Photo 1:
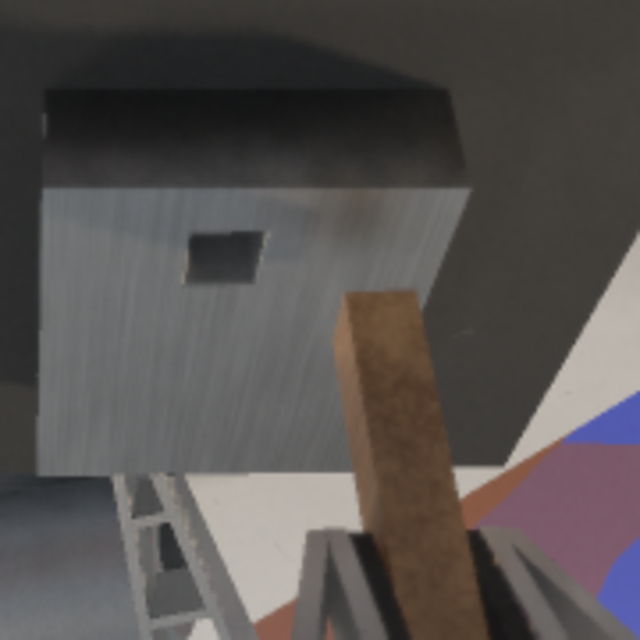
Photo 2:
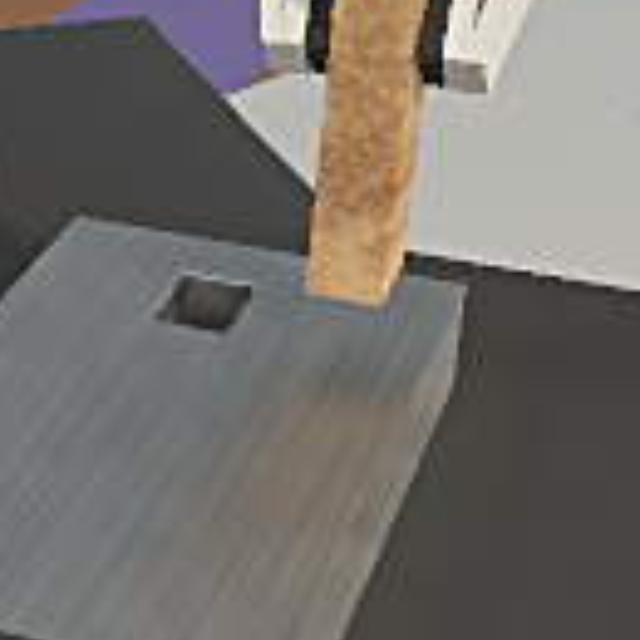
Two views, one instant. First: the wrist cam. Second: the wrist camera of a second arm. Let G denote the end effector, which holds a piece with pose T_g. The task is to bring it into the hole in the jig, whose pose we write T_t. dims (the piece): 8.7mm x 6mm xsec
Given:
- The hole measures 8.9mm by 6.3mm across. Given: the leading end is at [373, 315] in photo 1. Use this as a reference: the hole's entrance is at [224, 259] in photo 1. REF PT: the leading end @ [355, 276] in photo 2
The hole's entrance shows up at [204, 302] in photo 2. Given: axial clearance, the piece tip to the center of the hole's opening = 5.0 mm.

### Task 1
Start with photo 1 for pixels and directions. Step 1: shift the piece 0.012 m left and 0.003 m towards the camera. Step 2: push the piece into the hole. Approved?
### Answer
Yes. It's already straight, so go ahead.
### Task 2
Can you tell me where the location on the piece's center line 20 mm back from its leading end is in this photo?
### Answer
[419, 569]
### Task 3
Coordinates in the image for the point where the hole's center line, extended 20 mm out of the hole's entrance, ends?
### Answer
[245, 500]
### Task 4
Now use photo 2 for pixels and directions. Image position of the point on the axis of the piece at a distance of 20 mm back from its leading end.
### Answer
[381, 37]
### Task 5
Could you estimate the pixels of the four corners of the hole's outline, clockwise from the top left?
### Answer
[185, 273], [256, 286], [225, 332], [151, 318]
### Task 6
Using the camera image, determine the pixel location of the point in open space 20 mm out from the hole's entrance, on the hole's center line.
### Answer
[216, 76]
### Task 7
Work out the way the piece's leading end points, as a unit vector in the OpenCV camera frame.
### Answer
[-0.01, 0.89, 0.46]
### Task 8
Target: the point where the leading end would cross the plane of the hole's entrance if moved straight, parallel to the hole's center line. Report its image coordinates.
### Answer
[350, 331]
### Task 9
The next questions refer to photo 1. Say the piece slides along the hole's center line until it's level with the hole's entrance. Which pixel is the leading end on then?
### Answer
[364, 260]
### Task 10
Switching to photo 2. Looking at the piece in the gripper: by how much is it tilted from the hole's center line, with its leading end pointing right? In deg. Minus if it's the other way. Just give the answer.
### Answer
-1
